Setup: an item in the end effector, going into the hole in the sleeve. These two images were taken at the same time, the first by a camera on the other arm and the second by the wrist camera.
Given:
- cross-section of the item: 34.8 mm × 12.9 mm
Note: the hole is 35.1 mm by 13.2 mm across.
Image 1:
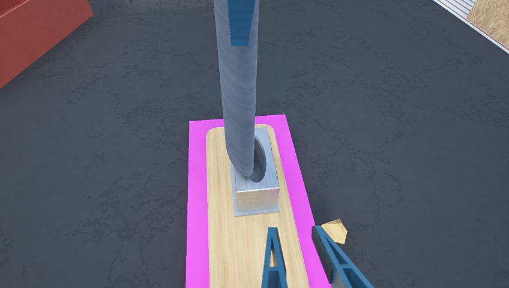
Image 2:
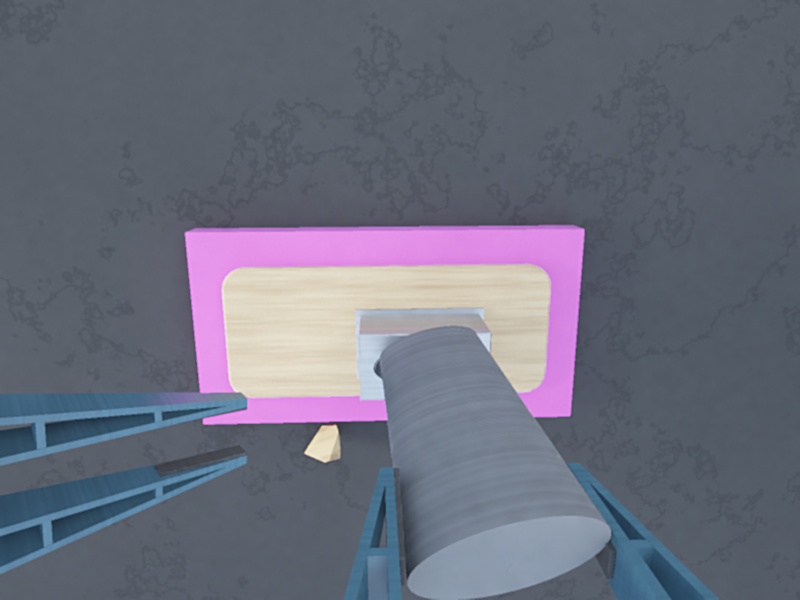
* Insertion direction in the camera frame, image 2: [-0.04, -0.24, 0.97]
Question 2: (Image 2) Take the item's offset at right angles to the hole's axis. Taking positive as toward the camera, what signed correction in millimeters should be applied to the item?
-8 mm
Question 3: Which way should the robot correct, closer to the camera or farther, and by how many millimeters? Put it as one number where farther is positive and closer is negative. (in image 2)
+8 mm
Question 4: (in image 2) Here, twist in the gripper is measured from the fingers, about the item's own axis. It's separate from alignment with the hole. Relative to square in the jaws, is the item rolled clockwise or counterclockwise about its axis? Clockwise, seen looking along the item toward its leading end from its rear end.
Counterclockwise
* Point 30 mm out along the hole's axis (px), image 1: (254, 122)
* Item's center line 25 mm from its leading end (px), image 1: (238, 124)
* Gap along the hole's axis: 3 mm
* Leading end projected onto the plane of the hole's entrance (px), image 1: (239, 156)
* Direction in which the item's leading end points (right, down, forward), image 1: [-0.02, 0.66, 0.75]
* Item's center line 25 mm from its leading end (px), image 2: (438, 373)
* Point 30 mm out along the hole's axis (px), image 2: (433, 402)
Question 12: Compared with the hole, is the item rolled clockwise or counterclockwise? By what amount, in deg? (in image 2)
14° counterclockwise
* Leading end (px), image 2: (428, 347)
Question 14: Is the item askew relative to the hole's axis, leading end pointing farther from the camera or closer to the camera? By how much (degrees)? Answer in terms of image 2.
1° closer
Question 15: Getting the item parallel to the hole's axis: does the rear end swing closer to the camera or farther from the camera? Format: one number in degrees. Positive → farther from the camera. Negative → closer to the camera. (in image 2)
-1
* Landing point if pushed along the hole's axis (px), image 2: (427, 344)
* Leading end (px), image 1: (238, 153)
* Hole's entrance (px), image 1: (253, 156)
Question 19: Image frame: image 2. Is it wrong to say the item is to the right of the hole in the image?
No
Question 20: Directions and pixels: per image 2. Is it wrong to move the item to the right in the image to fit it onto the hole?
Yes
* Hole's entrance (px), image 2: (425, 367)
